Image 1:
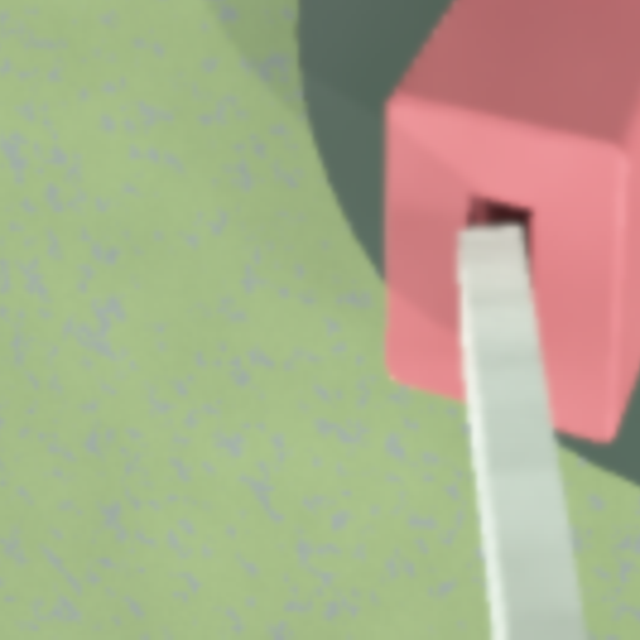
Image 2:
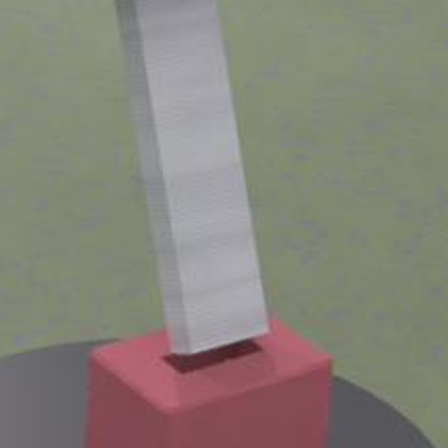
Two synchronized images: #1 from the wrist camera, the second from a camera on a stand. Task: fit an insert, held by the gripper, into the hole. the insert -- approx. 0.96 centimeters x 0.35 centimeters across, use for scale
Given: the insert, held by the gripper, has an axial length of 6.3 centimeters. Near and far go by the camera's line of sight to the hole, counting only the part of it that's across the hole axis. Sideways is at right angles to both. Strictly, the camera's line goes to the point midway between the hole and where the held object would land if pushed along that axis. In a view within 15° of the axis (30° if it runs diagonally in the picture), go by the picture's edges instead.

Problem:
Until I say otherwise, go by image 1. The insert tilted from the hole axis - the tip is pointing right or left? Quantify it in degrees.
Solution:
Left, 23.1 degrees

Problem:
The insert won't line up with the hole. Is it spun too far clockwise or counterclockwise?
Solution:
It's spun 2.4° too far counterclockwise.

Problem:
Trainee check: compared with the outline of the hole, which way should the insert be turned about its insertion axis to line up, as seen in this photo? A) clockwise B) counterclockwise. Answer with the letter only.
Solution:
A

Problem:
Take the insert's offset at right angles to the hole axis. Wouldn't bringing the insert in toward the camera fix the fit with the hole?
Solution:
Yes

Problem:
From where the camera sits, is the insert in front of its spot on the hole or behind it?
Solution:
behind
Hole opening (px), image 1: (498, 273)
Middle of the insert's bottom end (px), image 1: (491, 297)
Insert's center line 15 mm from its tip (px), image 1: (519, 505)
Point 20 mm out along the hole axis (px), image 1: (367, 530)
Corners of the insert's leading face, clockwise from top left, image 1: (458, 230), (520, 226), (524, 361), (463, 365)
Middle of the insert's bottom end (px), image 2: (220, 342)
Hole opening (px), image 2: (212, 353)
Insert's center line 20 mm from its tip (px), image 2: (188, 145)
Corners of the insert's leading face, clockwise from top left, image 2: (171, 353), (248, 331), (269, 332), (192, 353)
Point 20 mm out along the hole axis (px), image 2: (226, 172)
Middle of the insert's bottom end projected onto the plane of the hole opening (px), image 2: (219, 351)
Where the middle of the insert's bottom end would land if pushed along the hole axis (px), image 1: (497, 285)
